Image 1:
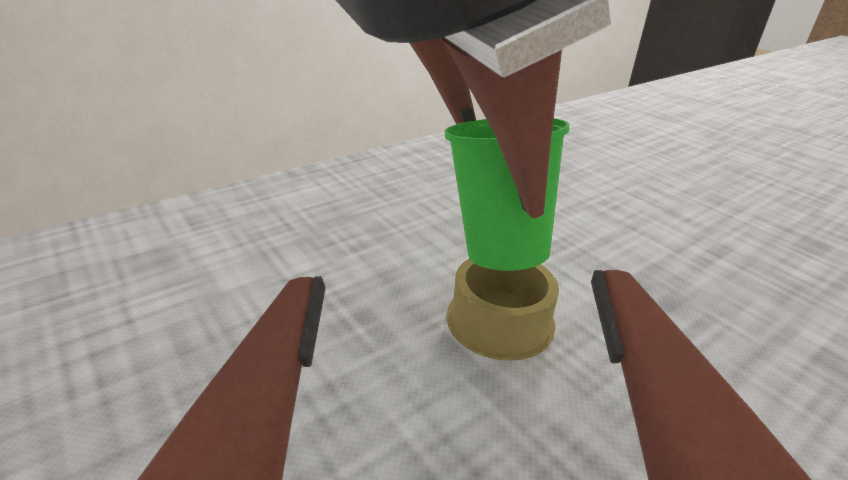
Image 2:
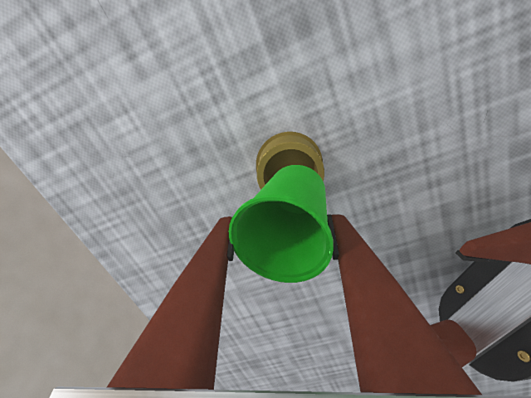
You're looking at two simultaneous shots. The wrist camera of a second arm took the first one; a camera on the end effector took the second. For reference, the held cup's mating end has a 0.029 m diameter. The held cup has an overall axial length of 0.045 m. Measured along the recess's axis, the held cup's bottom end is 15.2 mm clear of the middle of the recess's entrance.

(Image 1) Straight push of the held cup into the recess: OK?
No. Tilt the held cup's rear end 9° right and 10° toward the camera, pivoting on its leading end. Move the held cup 1.0 mm right and 3.9 mm away from the camera. Then guide it straight in.
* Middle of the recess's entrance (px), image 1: [506, 280]
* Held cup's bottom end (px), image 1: [508, 253]
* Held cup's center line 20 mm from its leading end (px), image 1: [507, 199]
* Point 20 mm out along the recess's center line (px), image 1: [514, 236]
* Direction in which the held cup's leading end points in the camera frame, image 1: [0.08, 0.93, 0.37]
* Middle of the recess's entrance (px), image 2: [290, 175]
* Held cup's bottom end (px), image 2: [297, 190]
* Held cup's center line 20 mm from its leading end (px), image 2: [290, 210]
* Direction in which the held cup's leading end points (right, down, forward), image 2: [0.27, -0.48, 0.84]
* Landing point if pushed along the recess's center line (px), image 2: [295, 180]
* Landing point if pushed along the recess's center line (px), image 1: [503, 286]
